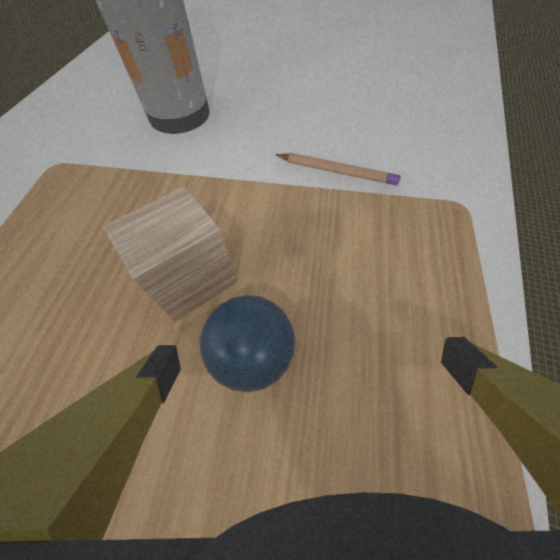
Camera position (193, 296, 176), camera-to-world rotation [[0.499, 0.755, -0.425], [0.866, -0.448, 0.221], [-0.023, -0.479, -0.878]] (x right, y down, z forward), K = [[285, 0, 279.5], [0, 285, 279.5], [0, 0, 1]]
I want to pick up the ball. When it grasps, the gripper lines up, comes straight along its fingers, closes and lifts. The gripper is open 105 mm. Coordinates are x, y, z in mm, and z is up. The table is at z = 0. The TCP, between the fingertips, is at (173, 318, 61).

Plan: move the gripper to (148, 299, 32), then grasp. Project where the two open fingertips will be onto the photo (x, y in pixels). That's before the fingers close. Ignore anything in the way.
(146, 348) and (351, 343)

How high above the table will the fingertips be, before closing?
32 mm

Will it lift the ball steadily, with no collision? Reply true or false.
true

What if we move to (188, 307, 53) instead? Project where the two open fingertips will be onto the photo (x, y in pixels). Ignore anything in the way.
(173, 410) and (439, 403)
